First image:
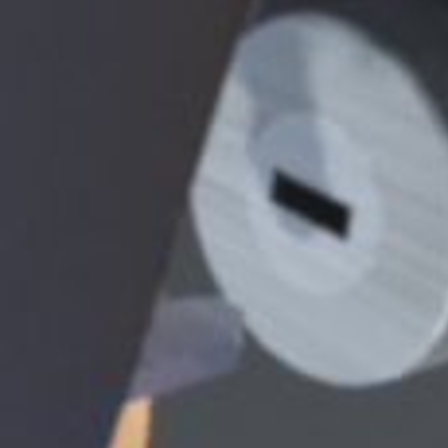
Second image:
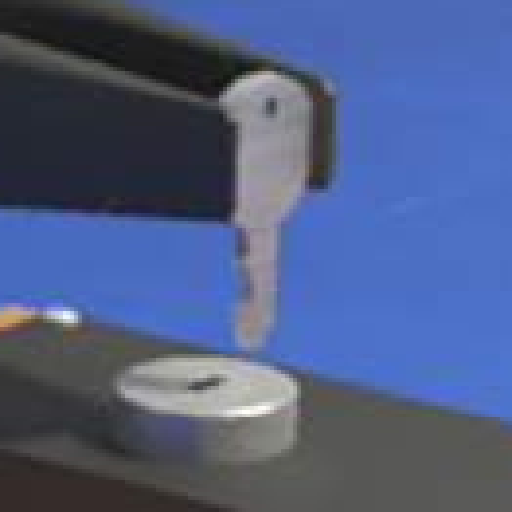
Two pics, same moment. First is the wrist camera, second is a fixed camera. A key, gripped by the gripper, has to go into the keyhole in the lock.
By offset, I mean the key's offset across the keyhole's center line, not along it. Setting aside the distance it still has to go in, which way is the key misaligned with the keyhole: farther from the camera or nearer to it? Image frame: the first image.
Farther
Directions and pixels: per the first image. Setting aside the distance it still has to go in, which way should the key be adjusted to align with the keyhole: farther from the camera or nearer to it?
Nearer
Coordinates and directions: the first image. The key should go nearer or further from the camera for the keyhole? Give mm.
Nearer, 3 mm.
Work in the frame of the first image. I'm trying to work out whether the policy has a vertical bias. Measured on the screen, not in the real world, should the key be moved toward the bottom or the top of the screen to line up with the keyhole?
Top
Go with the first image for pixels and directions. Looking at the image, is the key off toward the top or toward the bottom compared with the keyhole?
It's off toward the bottom of the image.
